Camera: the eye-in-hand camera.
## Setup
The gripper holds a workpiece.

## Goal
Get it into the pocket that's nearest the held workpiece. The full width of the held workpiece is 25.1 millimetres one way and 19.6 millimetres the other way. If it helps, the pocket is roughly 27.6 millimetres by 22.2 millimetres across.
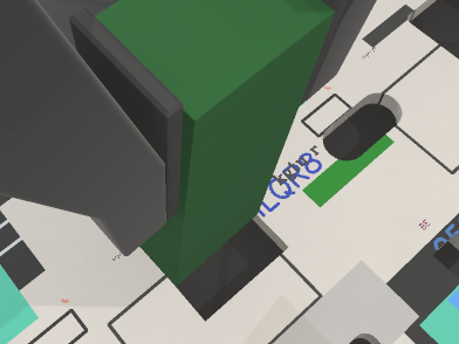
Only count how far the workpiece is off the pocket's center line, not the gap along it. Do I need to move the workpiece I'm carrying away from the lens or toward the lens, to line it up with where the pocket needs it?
I need to move it toward the lens.

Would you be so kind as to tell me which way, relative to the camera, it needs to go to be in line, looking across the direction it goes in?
Toward the camera

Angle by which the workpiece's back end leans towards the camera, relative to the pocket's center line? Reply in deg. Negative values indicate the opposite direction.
0

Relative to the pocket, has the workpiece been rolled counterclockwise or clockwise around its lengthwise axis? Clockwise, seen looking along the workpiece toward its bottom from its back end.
Counterclockwise

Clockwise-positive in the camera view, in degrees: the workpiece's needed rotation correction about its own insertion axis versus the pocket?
2°

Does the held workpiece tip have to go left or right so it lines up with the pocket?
Right

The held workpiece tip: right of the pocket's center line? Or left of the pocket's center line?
Left

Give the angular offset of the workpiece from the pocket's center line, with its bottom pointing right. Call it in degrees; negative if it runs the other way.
-5
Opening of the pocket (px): (217, 249)
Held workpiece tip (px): (187, 217)
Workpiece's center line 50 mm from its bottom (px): (202, 102)
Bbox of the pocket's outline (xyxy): [146, 185, 288, 321]
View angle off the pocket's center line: 18°

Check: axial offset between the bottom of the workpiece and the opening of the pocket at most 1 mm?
No
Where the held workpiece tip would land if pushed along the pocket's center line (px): (190, 244)
